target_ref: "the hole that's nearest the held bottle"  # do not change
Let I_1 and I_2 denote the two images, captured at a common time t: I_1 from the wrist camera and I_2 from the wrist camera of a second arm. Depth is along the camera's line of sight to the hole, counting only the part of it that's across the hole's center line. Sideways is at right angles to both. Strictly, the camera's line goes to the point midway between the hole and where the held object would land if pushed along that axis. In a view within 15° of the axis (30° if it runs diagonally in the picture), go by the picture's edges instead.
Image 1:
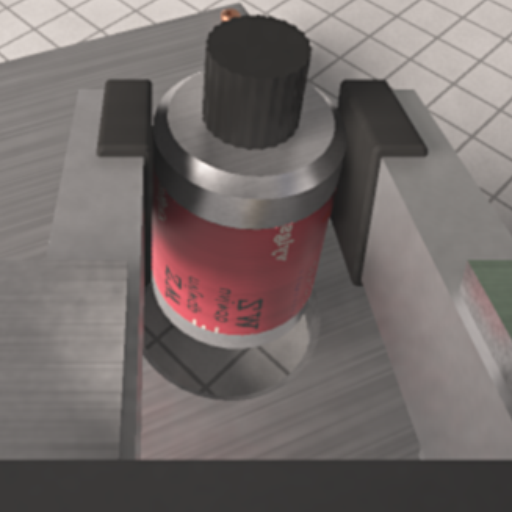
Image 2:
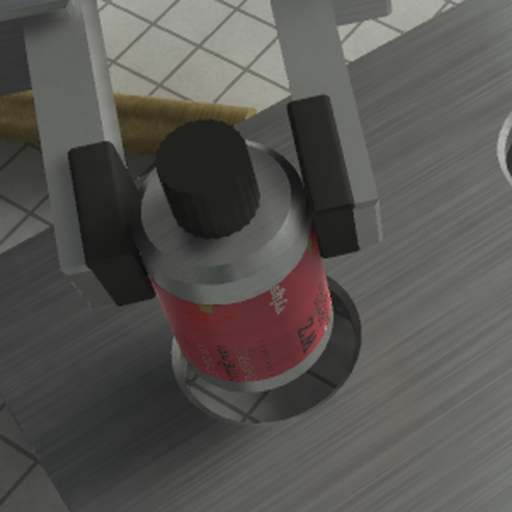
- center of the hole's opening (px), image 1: [224, 307]
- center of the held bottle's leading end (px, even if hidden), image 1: [230, 284]
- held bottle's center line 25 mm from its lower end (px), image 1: [242, 185]
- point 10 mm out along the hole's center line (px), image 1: [227, 276]
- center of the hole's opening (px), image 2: [266, 341]
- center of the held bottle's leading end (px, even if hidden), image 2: [257, 328]
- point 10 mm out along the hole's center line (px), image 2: [257, 310]
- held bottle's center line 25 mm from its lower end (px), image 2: [232, 251]
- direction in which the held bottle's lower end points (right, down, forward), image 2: [0.01, 0.58, 0.82]
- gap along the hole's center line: 6.1 mm
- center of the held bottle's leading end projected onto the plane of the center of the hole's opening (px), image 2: [263, 346]
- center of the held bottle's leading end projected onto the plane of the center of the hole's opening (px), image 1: [228, 303]

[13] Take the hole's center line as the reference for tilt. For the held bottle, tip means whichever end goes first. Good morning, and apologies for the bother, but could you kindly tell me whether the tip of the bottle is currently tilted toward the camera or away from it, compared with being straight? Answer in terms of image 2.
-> Away

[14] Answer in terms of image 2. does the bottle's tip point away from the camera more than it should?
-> yes

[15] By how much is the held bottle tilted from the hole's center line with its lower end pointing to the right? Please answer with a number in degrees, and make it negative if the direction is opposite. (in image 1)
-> 0

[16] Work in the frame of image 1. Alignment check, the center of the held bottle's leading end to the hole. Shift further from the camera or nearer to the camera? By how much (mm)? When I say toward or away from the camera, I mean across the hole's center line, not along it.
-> 1.0 mm nearer

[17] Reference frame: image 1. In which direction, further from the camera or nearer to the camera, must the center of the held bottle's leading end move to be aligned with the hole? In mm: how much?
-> 1.0 mm nearer
